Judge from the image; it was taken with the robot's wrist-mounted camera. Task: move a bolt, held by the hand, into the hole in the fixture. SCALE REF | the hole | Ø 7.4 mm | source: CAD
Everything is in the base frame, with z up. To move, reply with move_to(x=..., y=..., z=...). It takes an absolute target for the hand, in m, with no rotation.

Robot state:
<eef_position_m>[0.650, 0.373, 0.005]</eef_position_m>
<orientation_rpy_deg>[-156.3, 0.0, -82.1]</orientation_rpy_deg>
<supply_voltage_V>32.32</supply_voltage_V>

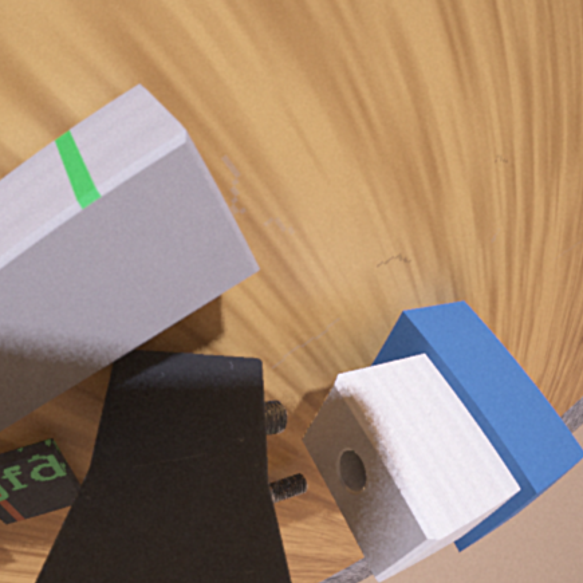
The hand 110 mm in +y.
move_to(x=0.650, y=0.483, z=0.005)
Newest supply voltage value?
32.32 V
